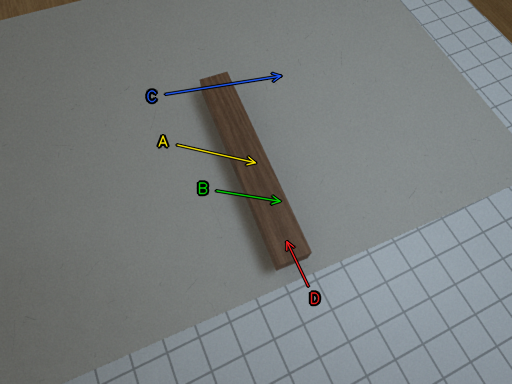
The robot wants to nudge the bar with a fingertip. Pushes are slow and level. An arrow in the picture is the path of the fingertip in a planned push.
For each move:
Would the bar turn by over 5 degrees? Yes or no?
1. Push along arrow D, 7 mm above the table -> No
